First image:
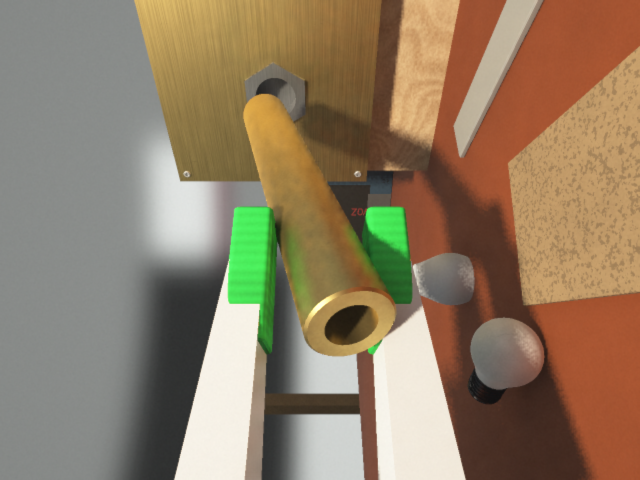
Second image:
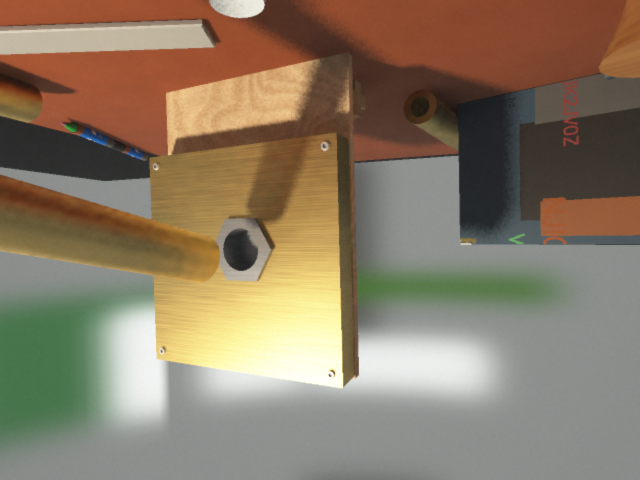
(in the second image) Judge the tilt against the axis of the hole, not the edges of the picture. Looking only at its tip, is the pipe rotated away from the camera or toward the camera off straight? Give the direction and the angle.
Toward the camera, 2.7°

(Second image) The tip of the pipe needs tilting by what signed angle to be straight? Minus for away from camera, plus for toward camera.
-2.7°

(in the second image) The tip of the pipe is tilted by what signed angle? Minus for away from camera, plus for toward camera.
+2.7°

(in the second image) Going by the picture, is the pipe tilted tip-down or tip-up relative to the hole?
tip-down

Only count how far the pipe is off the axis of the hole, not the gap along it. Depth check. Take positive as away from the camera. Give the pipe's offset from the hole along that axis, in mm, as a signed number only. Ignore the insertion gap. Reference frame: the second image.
+1

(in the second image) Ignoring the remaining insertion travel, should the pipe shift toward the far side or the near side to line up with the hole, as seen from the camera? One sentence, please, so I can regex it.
It should shift toward the near side.

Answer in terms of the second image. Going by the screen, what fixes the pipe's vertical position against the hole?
Bring it higher
